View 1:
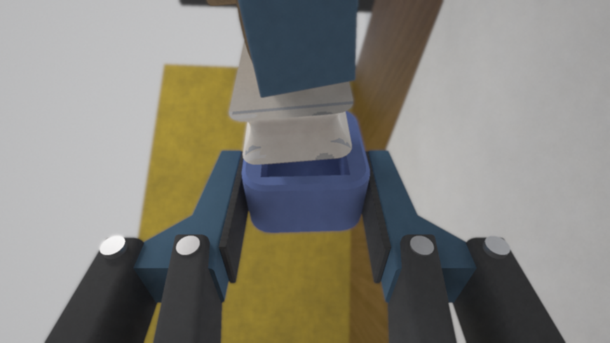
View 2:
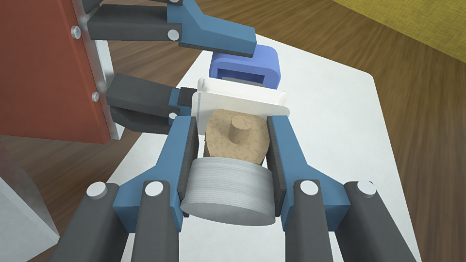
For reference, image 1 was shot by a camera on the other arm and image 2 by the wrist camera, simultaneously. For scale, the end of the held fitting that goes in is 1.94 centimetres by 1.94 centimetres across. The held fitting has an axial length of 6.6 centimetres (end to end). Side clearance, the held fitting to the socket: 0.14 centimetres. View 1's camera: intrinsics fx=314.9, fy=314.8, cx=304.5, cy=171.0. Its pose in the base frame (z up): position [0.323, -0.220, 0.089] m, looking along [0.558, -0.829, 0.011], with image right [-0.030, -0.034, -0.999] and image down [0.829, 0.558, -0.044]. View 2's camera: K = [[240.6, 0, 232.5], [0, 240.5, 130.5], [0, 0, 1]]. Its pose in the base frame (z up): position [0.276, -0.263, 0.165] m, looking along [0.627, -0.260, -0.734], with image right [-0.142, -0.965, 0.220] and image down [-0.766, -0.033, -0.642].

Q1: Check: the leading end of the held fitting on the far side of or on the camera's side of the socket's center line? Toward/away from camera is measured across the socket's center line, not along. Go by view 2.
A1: Camera's side
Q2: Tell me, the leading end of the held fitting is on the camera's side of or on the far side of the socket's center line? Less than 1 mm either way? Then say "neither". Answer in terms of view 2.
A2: neither
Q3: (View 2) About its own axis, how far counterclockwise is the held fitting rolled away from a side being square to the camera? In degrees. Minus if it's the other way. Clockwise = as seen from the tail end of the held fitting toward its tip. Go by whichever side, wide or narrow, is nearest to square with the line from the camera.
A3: -5
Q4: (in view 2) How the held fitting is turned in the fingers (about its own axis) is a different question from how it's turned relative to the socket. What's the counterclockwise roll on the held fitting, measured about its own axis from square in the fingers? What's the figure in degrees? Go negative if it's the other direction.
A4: -9
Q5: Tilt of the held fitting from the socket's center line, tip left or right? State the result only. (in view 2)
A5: Right
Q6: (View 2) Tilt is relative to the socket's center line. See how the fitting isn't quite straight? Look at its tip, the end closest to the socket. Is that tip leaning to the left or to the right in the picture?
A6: Right
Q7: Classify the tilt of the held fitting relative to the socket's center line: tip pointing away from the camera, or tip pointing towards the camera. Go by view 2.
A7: Away
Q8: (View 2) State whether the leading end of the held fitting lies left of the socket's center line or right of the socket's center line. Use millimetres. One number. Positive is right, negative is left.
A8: +1.7
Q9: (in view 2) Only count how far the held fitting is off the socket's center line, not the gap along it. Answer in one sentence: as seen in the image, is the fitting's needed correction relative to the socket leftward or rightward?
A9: Its needed correction is leftward.
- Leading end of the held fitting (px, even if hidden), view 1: (300,140)
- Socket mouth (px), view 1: (303,146)
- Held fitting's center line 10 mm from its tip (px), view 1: (296,110)
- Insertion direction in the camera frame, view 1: [0.00, 0.70, 0.71]
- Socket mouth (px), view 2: (237,90)
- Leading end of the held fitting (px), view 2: (240,91)
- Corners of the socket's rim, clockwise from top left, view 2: (217,68), (264,75), (254,110), (213,104)
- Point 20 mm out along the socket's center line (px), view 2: (235,119)
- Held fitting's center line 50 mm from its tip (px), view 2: (232,171)
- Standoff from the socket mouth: 1.0 mm
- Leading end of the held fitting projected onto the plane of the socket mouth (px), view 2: (241,89)
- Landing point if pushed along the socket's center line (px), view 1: (300,142)
